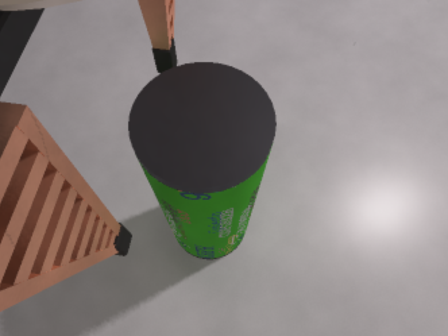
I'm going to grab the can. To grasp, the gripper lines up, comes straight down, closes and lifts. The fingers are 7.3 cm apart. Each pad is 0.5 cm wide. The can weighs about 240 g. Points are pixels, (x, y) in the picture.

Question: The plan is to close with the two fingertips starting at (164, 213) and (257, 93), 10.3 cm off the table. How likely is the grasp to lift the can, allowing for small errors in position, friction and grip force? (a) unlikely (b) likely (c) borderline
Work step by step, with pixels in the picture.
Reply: Way in: clear.
The fingers overlap it by 3.1 cm from their tips.
Width at the pads: 5.3 cm
Once gripped, the pads press on it head-on.
Weight: about 240 g
Center of mass: (207, 188), 0.3 cm horizontally from the middle of where it's gripped
The pads can hold that.
Answer: b
